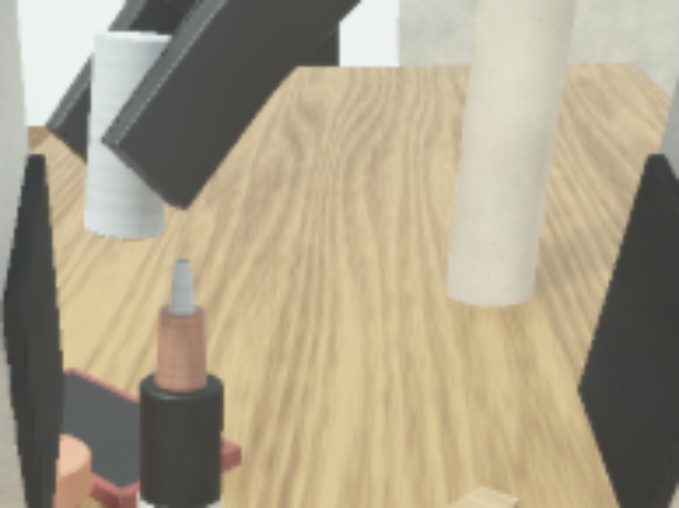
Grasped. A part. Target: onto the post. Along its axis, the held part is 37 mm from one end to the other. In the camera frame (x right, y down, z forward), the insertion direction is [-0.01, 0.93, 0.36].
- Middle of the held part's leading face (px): (123, 229)
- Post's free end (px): (182, 260)
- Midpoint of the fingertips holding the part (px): (113, 167)
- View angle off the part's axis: 76.4°
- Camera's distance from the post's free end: 25.6 cm
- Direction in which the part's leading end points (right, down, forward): [-0.08, 0.93, 0.37]
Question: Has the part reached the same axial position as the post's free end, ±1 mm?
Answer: No
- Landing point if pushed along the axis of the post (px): (124, 270)
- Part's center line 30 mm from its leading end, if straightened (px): (122, 73)
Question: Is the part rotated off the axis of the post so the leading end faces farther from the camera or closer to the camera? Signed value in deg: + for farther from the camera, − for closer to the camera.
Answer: +0.9
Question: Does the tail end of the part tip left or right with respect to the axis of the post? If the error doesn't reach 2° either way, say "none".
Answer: Right
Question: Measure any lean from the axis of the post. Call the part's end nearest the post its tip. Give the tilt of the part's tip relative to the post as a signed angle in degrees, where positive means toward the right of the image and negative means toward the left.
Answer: -4.3°
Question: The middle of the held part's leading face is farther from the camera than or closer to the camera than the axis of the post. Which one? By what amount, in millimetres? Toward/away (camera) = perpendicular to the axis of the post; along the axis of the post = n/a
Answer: Can't tell exactly from this view: somewhere between 11.0 mm closer and 2.0 mm farther. I'd look again from closer, or from another side.
